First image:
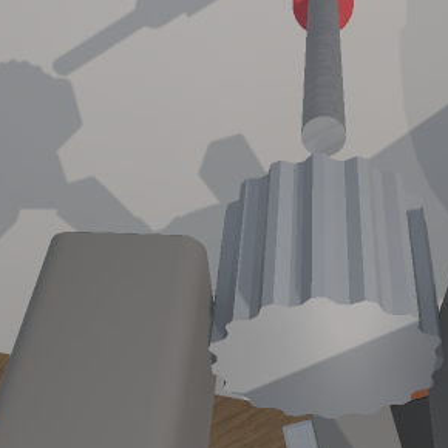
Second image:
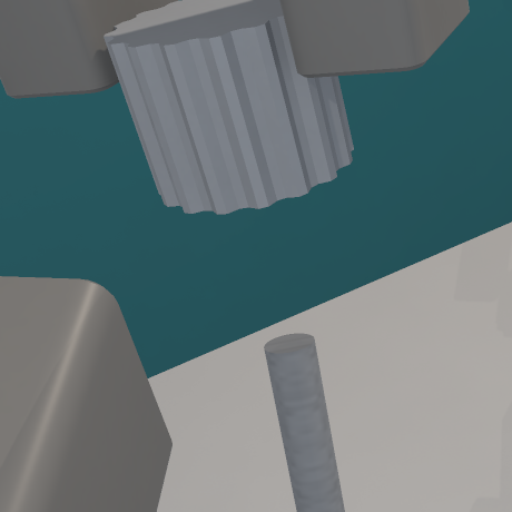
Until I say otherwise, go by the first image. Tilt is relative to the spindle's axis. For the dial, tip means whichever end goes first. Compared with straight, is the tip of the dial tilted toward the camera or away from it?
The tip is tilted 11° toward the camera.
